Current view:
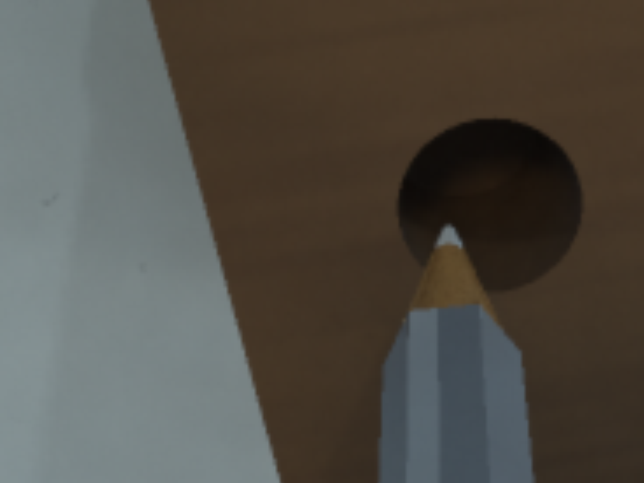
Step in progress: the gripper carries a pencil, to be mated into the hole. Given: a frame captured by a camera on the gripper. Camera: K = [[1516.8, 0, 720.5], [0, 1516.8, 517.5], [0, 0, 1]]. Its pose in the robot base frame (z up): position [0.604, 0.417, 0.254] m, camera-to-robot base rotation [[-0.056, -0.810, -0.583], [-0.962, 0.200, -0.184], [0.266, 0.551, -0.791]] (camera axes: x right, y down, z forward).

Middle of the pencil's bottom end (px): x=448, y=231
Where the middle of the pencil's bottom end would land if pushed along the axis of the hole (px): x=434, y=184
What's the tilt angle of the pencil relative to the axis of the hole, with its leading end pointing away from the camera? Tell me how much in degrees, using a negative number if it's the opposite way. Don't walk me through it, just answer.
-1
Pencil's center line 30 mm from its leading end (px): x=454, y=436
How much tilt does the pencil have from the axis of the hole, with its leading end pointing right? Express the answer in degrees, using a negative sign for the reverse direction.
7
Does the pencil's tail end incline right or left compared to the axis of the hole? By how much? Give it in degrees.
Left, 7°
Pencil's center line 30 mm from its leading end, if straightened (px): x=504, y=412
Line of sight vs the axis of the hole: 24°
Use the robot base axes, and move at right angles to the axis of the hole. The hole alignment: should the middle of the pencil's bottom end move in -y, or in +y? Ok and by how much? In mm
-y, 4.6 mm
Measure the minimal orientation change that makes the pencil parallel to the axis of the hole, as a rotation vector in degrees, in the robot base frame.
[7, 2, 0]
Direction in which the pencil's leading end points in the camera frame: [-0.15, -0.60, 0.78]
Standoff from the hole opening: 10.2 mm
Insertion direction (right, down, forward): [-0.27, -0.55, 0.79]
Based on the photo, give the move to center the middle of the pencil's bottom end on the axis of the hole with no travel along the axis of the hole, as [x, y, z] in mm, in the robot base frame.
[-3.0, -4.6, 0.0]
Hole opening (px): x=491, y=208
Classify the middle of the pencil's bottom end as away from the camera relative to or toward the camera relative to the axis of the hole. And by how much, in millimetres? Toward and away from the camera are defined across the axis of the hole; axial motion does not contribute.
Toward, 3.7 mm
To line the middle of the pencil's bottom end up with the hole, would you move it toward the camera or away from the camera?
Away
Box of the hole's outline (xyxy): [397, 118, 582, 292]
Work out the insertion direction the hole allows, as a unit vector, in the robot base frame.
[0.00, 0.00, -1.00]
